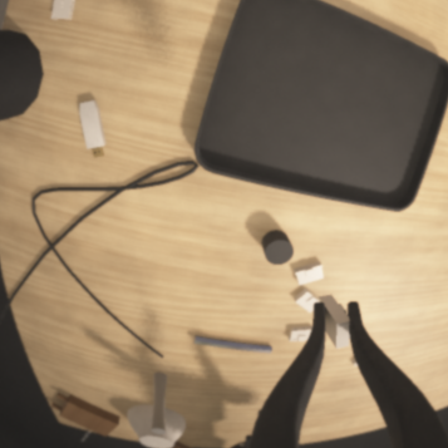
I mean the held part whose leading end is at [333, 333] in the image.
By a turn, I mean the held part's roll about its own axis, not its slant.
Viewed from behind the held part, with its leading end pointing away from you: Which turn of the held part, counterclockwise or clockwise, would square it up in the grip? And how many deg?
Clockwise, 18 deg
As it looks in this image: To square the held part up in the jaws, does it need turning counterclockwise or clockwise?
Clockwise
